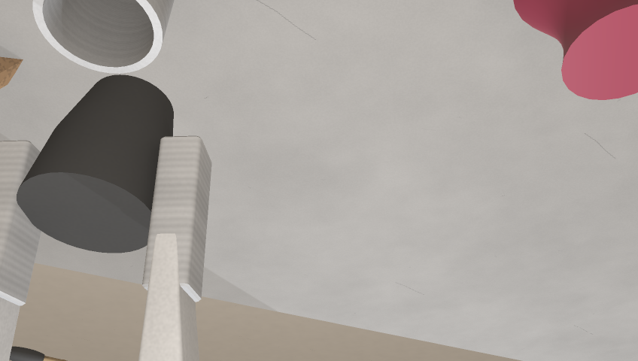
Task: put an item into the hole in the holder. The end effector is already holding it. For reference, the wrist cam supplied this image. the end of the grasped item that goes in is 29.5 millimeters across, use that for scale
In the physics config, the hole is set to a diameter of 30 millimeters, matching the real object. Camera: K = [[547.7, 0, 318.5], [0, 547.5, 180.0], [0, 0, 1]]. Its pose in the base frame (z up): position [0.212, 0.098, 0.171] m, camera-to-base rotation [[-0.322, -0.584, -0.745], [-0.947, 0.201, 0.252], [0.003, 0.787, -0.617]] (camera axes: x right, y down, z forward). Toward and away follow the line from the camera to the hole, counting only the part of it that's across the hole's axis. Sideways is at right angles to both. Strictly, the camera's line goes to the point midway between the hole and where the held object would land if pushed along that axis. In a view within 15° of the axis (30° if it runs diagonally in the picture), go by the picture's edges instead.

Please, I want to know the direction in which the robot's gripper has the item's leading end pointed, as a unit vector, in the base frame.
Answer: [-0.05, -0.05, -1.00]
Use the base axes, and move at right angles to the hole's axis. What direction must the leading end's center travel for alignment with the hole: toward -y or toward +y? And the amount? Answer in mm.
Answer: 6.9 mm +y
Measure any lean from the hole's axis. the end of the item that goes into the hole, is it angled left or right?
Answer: right
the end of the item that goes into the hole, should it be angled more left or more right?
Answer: left
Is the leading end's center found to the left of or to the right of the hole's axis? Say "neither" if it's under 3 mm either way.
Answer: Right
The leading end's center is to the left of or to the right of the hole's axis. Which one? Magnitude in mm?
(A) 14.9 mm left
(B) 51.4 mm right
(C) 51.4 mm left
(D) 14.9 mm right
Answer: D
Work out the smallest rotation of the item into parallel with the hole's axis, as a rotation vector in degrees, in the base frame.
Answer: [3, -3, 0]
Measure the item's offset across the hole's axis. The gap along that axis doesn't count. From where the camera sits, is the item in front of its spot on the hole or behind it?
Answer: behind
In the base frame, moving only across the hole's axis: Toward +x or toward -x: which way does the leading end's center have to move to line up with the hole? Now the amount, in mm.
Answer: 13.8 mm +x
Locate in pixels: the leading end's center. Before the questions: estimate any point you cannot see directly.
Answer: (132, 106)
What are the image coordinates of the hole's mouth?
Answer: (99, 25)
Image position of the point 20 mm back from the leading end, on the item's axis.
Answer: (111, 160)
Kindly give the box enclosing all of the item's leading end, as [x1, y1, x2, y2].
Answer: [91, 74, 173, 135]
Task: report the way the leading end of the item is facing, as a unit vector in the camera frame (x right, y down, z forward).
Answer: [0.06, -0.77, 0.64]
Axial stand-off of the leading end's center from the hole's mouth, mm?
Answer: 21.3 mm
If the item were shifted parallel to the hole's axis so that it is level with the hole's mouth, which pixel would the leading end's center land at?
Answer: (147, 56)
